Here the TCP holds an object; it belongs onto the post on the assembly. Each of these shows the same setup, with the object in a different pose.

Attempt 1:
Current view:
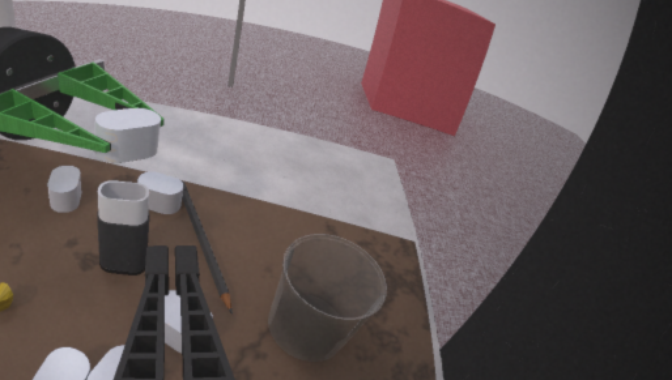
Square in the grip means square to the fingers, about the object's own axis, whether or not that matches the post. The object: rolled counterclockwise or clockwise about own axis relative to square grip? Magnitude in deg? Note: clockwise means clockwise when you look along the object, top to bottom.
Clockwise, 20°

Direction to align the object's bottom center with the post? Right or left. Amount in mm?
Left, 1.4 mm

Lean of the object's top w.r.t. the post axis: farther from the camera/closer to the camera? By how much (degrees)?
Farther, 2°

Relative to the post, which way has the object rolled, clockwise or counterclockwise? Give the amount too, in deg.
Counterclockwise, 30°

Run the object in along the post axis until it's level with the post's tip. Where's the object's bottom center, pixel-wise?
x=125, y=183

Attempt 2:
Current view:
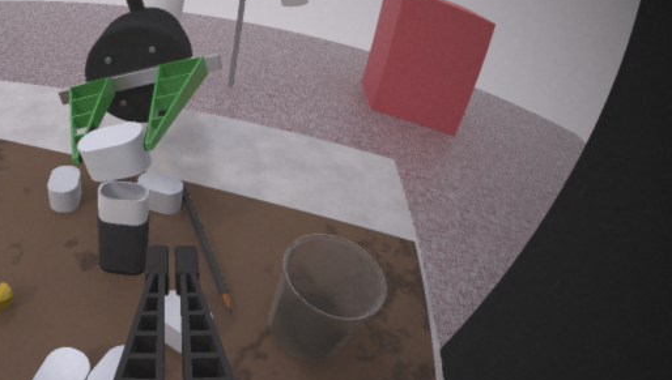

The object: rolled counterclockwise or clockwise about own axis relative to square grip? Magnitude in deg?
0°

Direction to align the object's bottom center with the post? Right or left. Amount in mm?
Right, 1.4 mm

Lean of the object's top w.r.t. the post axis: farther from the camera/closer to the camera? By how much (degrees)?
Farther, 2°

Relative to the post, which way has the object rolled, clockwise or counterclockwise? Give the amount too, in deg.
0°

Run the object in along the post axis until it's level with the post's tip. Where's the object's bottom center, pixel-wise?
x=121, y=192

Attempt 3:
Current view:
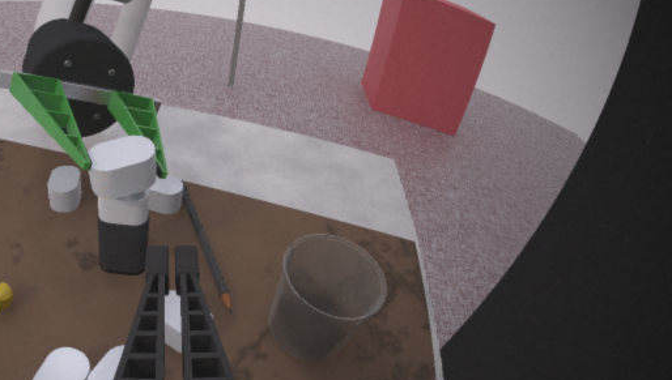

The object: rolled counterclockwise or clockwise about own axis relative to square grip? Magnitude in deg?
Counterclockwise, 2°

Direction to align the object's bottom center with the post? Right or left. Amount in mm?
Left, 0.3 mm

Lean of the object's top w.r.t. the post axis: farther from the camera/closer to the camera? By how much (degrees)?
Closer, 6°

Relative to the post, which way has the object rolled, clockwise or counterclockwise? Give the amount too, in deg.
Counterclockwise, 26°

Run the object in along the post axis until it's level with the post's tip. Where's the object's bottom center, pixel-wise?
x=123, y=199

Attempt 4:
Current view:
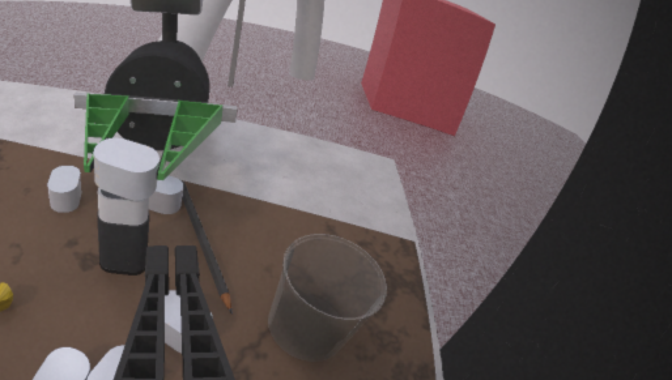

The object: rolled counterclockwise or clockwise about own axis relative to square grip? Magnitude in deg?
Clockwise, 14°

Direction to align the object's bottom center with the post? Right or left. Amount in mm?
Left, 1.1 mm

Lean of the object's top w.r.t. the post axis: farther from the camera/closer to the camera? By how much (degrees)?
Closer, 6°

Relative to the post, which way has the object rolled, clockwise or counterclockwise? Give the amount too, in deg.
Clockwise, 17°

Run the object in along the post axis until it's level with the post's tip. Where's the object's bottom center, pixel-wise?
x=125, y=192
